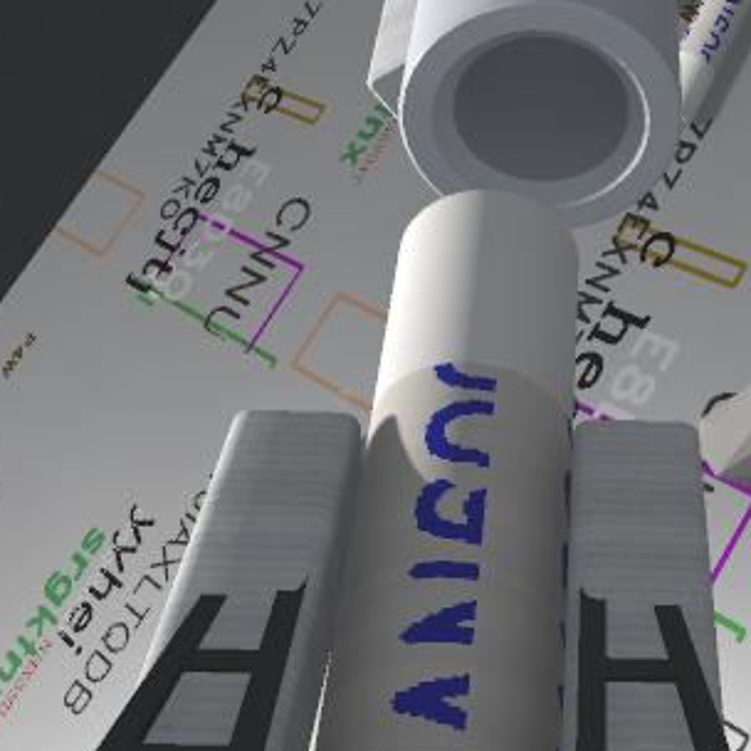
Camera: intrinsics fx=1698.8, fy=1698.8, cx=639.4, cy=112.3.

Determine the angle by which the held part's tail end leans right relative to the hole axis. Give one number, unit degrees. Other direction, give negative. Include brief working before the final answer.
Tip at (489, 257)
30 mm back along its center line: (459, 552)
If it were straight, that would be at (459, 552)
The difference has a component of 0.0 px left
At about 15.37 px/mm, that's 0.0 / 15.37 = 0.0 mm
Its tail end leans asin(0.0 / 30) = 0° that way
So: 0
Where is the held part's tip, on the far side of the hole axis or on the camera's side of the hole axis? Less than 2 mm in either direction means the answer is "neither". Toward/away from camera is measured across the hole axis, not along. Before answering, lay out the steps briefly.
Tip at (489, 257), hole at (540, 122)
Gap along the axis ≈ 12.2 mm
Pushed straight in, it lands at (499, 166)
Its miss has a component of 47.6 px away from the camera
Scale that way ≈ 9.53 px/mm
Offset = 47.6 / 9.53 = 5.0 mm
So: far side
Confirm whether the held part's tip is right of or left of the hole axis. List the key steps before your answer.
Tip at (489, 257), hole at (540, 122)
Gap along the axis ≈ 12.2 mm
Pushed straight in, it lands at (499, 166)
Its miss has a component of 37.4 px left
Scale that way ≈ 11.8 px/mm
Offset = 37.4 / 11.8 = 3.2 mm
So: left
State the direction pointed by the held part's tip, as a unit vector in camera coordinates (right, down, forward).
[-0.01, -0.57, 0.82]
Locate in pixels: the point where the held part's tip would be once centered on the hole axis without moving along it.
(534, 212)
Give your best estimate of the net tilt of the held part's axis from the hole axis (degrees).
0°
